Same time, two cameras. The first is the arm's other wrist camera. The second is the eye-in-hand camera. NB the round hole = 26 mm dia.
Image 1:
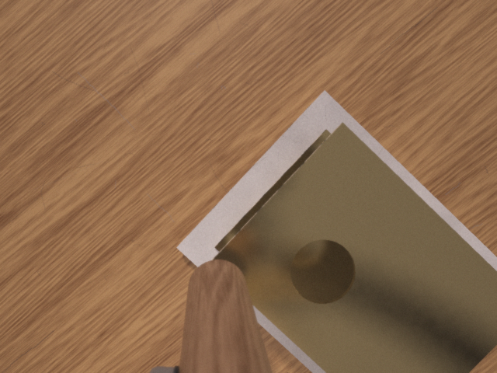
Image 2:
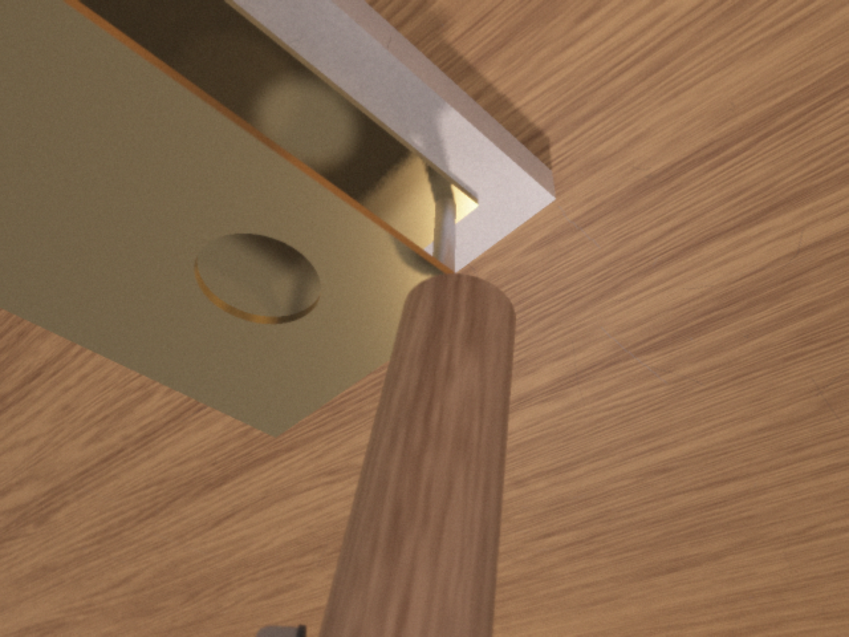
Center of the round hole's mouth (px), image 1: (323, 271)
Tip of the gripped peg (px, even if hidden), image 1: (217, 285)
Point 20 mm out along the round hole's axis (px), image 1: (334, 287)
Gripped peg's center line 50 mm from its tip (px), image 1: (223, 360)
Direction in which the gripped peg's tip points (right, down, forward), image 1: [-0.11, -0.12, 0.99]
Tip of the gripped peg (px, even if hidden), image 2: (460, 310)
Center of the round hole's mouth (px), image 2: (258, 281)
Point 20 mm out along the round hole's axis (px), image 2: (235, 356)
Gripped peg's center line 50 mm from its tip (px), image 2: (419, 554)
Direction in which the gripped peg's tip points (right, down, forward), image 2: [0.15, -0.68, 0.72]
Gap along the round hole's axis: 9 mm
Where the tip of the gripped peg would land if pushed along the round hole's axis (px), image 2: (460, 277)
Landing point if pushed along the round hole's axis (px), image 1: (218, 278)
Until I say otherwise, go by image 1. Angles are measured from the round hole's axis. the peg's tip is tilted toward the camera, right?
yes
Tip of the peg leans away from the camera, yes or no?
No
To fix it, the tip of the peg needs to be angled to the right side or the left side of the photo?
It needs to be angled to the right side.
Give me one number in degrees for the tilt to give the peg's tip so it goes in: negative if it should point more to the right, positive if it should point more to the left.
-5°
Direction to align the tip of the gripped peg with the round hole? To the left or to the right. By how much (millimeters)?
Right, 41 mm
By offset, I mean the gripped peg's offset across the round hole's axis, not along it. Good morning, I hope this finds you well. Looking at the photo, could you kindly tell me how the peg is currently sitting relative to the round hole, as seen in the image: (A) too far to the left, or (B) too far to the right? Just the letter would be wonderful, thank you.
A
